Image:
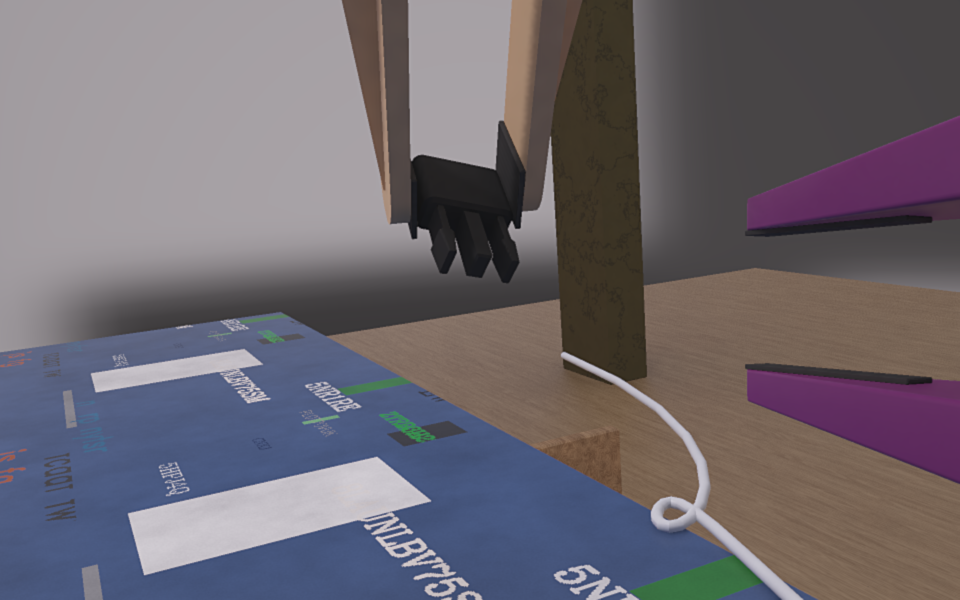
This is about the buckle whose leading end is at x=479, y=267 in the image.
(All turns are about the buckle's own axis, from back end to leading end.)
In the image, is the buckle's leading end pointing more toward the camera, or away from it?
Toward
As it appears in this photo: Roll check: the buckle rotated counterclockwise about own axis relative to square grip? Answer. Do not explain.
No
